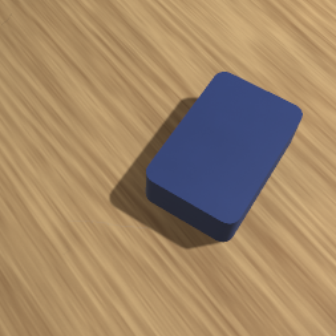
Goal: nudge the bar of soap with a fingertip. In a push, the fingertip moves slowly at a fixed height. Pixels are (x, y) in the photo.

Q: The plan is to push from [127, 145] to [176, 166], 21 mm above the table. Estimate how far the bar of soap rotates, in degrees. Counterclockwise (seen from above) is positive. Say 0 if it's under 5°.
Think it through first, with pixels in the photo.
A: In the photo, it goes mostly right.
The center of mass is at [223, 153]. Projected to the push's height, it's at [225, 146].
The push's line passes below the center of mass.
Pushing right, below the center of mass, turns it counterclockwise.
Answer: 14
